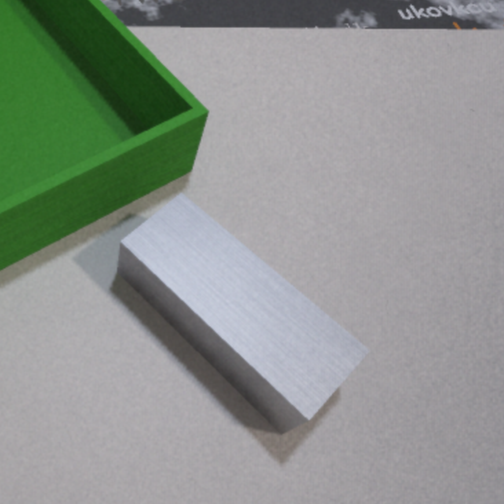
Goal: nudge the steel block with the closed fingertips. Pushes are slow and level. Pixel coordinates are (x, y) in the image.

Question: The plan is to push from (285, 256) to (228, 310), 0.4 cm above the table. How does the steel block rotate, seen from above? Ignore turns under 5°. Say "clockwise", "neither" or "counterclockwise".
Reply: neither
